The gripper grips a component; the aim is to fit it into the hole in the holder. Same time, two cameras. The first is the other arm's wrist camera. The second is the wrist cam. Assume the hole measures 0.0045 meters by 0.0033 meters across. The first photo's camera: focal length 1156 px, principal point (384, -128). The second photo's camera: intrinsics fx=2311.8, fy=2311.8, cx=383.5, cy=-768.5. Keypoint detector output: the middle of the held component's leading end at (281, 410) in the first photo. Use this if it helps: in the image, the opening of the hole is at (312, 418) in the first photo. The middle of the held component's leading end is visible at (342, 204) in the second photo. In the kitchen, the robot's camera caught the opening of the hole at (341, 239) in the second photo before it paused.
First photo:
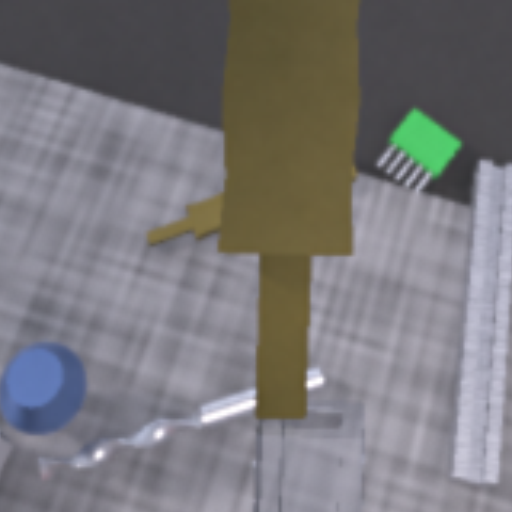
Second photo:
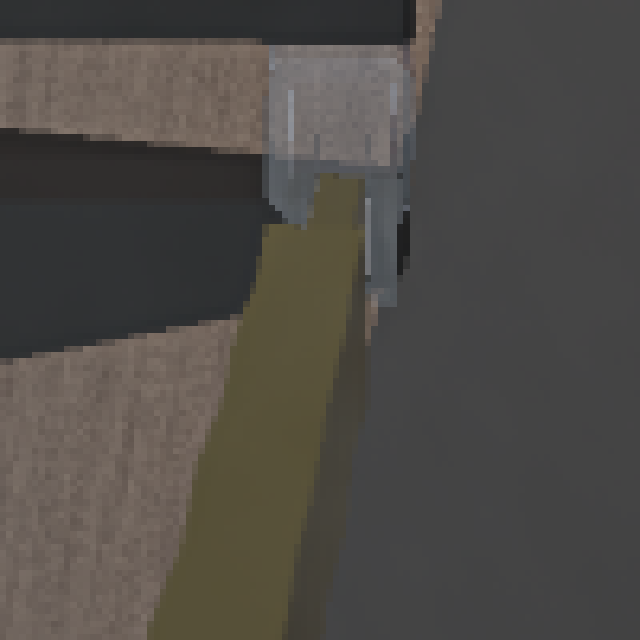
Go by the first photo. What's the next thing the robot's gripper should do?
Tilt the component's back end 7° away from the camera, pivoting on its tip. Twist it 2° clockwise, as seen from its back end. Move the component 2.4 mm right. Then slide it straight in.
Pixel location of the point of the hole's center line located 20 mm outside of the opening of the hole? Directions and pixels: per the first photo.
(322, 155)
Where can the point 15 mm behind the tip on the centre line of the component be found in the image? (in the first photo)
(287, 219)
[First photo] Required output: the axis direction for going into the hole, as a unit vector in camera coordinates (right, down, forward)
[-0.04, 1.00, -0.05]
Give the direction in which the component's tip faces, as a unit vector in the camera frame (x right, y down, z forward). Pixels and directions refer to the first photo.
[-0.04, 1.00, 0.06]
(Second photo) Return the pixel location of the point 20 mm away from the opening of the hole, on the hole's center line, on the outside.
(345, 420)
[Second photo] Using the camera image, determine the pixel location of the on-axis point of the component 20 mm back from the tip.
(302, 379)
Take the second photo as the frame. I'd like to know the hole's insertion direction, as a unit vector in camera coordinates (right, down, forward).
[-0.03, -0.04, 1.00]
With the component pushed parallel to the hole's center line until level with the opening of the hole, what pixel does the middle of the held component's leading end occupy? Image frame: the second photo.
(342, 200)
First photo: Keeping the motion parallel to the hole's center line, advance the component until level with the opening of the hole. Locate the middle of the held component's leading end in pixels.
(280, 417)
